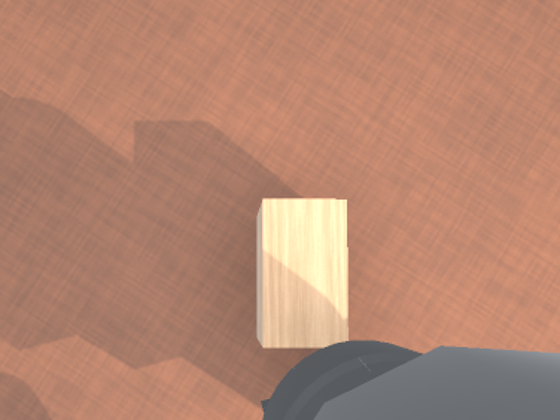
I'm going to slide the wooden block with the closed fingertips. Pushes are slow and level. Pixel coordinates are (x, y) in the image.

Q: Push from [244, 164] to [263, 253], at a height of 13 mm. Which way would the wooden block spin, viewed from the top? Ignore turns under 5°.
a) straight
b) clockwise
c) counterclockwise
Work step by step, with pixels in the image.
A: In the image, it goes mostly down.
The center of mass is at [297, 274].
The push's line passes left of the center of mass.
Pushing down, left of the center of mass, turns it counterclockwise.
Answer: c
